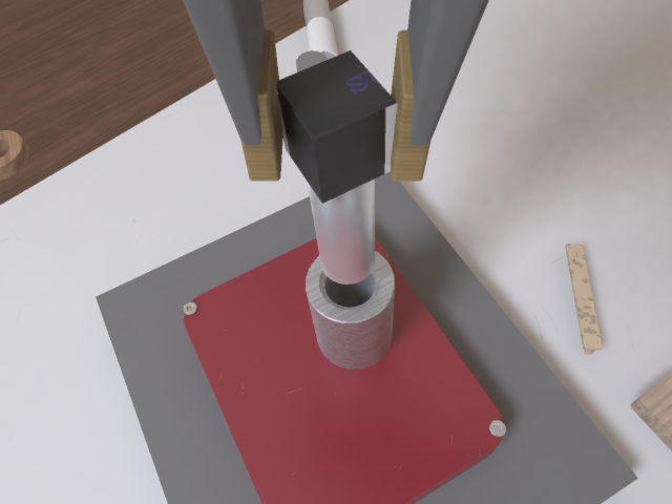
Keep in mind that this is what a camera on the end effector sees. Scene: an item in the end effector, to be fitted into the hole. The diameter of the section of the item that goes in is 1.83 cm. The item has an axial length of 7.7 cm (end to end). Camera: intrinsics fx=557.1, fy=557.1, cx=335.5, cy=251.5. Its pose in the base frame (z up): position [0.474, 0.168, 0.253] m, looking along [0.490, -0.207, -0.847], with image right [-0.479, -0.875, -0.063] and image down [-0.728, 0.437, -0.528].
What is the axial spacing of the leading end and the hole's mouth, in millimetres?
13

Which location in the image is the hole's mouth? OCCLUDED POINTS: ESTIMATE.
(349, 281)

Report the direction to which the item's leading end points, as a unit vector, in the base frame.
[0.00, 0.00, -1.00]

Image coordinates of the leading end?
(348, 263)

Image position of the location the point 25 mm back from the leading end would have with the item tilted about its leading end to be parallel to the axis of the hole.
(344, 221)

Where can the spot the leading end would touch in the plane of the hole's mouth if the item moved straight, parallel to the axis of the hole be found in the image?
(349, 281)

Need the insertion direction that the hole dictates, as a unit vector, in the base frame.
[0.00, 0.00, -1.00]

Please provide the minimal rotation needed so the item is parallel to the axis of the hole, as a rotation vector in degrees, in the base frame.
[0, 0, 0]

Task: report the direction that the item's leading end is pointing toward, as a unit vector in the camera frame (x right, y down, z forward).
[0.06, 0.53, 0.85]

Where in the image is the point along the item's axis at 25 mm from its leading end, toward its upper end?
(344, 221)

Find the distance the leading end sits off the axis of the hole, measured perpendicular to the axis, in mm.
0
